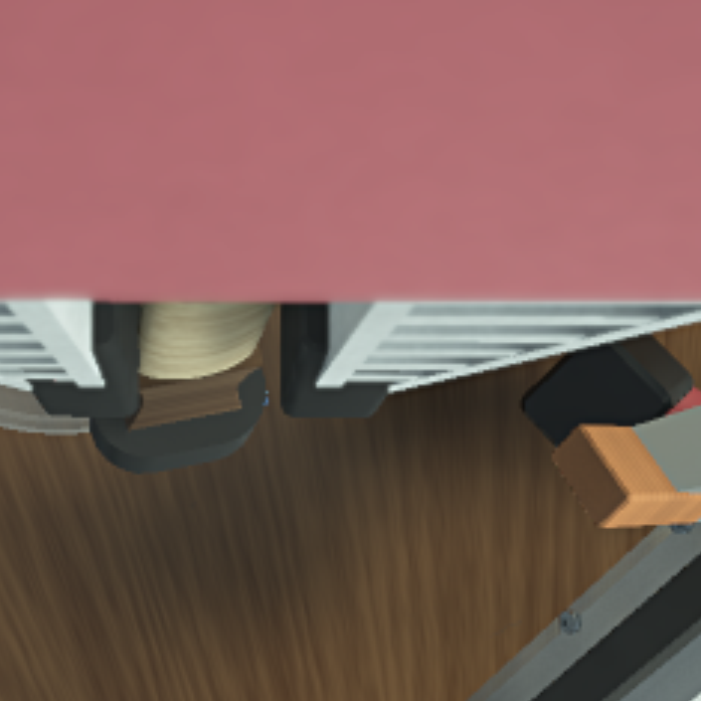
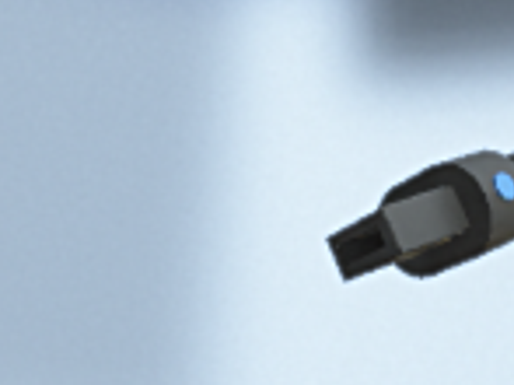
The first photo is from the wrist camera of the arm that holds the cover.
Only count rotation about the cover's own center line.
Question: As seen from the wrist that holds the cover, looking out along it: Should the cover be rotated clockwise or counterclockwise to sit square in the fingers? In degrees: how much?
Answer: clockwise, 13 deg
